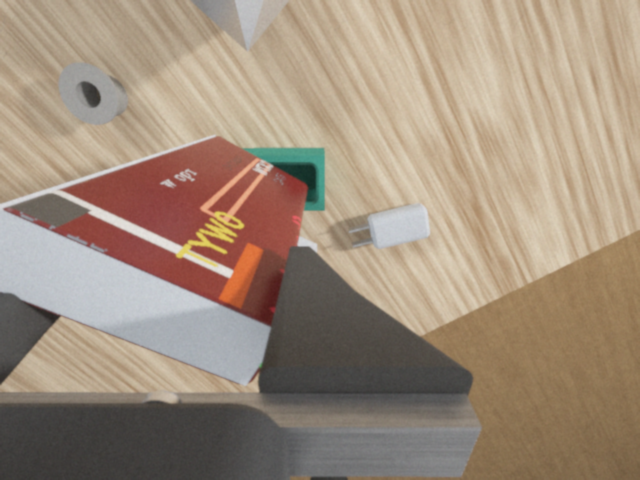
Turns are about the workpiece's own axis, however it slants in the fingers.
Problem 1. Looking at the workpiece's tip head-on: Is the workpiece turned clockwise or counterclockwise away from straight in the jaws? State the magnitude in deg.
Counterclockwise, 30°

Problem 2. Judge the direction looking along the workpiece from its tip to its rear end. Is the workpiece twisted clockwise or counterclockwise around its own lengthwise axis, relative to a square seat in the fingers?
Counterclockwise
